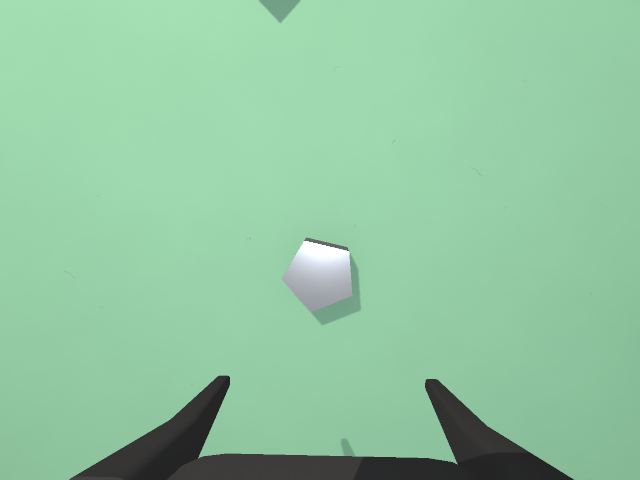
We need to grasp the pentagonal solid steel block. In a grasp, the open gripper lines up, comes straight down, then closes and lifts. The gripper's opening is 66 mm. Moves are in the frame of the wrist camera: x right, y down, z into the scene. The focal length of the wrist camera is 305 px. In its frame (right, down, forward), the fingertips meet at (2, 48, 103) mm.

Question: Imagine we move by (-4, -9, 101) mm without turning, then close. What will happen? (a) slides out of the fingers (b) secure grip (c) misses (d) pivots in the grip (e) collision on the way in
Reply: a
